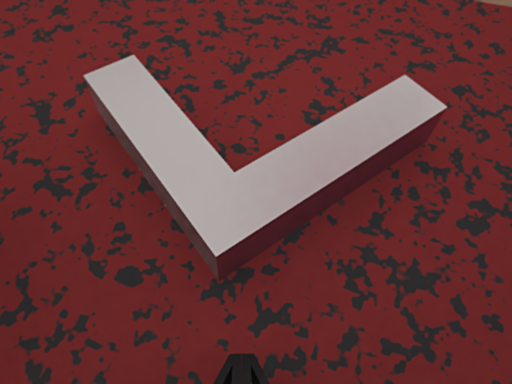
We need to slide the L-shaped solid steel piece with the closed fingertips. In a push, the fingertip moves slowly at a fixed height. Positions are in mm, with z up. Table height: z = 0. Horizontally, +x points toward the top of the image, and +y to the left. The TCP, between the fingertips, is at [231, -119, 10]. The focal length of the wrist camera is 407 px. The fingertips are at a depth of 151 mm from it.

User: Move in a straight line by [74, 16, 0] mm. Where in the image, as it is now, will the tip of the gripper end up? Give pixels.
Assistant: [210, 192]

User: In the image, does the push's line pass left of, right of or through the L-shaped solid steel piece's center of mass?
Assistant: Left of it

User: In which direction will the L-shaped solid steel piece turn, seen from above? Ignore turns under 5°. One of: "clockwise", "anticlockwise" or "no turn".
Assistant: clockwise
